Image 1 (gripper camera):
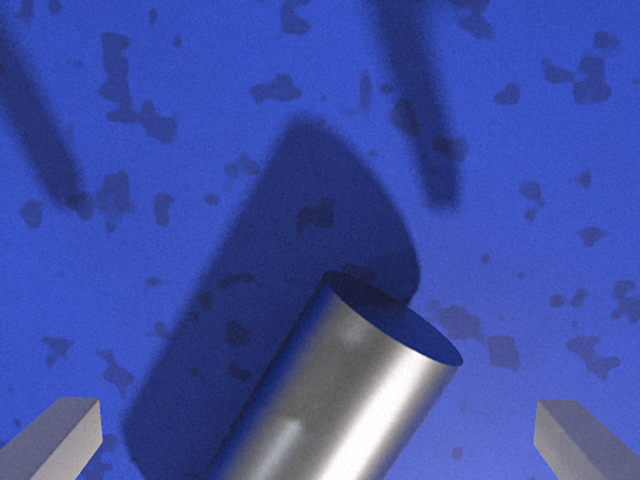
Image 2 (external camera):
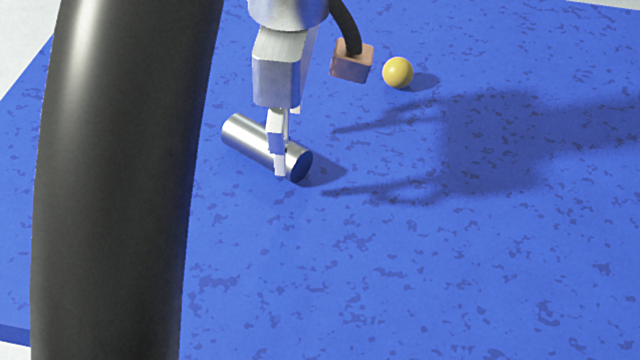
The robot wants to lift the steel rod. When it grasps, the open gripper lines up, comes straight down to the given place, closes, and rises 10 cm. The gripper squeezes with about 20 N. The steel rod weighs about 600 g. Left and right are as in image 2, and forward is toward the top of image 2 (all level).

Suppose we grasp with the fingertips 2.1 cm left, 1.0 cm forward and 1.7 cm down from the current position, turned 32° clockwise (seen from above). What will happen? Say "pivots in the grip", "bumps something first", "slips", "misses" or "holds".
holds
